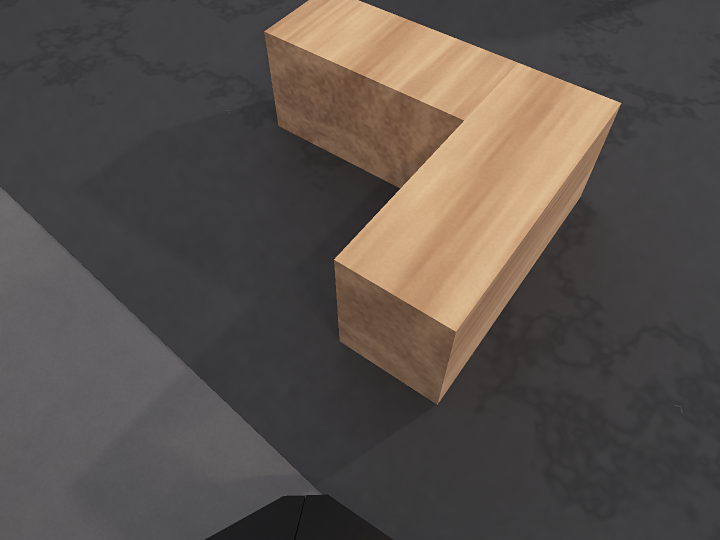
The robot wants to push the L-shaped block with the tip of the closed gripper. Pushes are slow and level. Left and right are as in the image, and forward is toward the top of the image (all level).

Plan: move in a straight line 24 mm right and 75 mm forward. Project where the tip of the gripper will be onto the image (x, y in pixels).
(412, 225)

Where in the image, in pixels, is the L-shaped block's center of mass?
(434, 161)

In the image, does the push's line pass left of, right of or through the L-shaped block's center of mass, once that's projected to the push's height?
Through it

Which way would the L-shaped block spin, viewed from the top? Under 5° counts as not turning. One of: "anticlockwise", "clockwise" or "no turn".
no turn

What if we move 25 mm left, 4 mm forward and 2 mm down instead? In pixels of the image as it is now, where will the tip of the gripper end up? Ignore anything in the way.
(181, 514)

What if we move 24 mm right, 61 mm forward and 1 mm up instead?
(415, 265)
